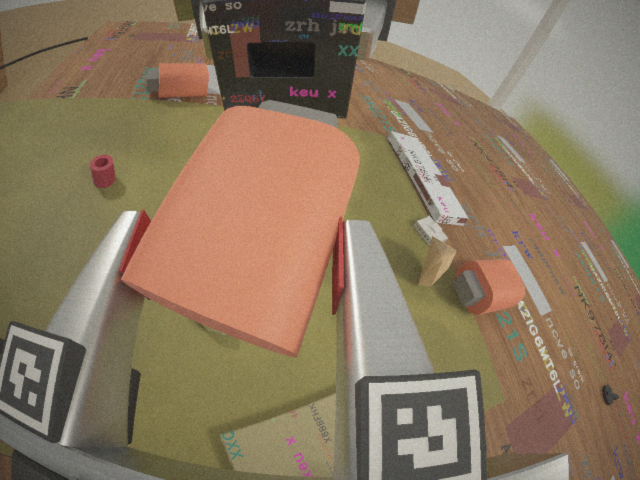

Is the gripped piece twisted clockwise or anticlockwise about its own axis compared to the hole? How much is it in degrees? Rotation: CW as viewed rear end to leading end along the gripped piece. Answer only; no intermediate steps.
Anticlockwise, 0.5 deg
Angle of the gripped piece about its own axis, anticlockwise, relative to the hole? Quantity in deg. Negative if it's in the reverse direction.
+0.5
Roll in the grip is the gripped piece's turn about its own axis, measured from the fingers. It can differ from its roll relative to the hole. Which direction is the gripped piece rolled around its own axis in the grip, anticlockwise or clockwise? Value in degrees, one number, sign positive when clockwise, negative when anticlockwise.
+0.1
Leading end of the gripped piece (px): (301, 122)
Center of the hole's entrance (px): (281, 60)
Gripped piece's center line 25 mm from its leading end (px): (261, 200)
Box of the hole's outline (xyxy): [247, 43, 315, 77]
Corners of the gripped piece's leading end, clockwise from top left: (268, 99), (336, 114), (332, 145), (271, 130)
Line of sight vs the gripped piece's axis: 46.3 deg
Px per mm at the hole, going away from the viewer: 2.5
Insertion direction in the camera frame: [0.00, -0.91, 0.42]
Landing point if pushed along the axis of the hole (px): (304, 61)
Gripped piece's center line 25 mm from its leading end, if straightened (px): (297, 206)
